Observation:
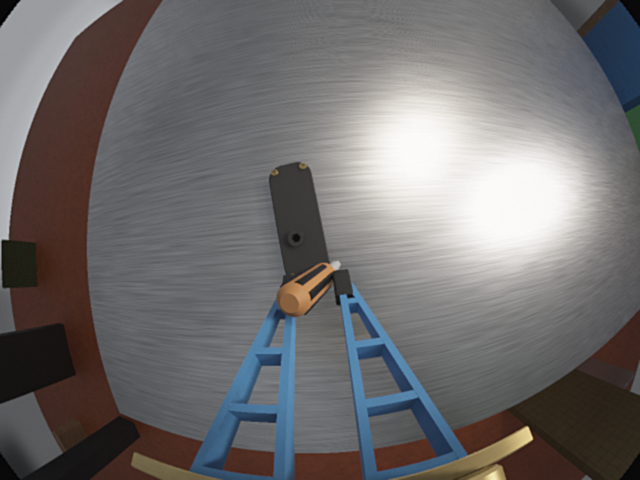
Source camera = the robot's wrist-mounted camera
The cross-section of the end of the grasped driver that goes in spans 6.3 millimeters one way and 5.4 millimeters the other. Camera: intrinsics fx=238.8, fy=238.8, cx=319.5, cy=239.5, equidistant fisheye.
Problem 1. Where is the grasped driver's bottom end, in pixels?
(336, 264)
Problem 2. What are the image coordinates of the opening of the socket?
(295, 237)
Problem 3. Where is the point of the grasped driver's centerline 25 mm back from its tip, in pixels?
(327, 271)
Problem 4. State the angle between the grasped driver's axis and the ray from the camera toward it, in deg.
16.2
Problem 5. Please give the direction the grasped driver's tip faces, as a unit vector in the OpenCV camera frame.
[0.28, -0.08, 0.96]
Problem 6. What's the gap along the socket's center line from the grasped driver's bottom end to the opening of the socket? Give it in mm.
Can't tell exactly from nearly end-on: roughly 0 to 11 mm. A look from the side would help.
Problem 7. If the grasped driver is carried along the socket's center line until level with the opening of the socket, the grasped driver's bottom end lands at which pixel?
(336, 264)
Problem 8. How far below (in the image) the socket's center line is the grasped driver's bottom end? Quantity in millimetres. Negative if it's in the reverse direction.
19.0
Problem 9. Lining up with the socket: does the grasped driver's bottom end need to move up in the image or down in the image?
up
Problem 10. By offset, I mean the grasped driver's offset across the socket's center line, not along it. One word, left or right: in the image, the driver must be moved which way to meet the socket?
left
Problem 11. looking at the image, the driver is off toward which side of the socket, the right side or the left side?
the right side
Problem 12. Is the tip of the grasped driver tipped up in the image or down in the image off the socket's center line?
up
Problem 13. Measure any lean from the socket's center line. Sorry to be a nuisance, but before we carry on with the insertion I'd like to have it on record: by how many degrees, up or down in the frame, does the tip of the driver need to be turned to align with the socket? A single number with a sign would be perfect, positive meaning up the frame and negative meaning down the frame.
-8.8°
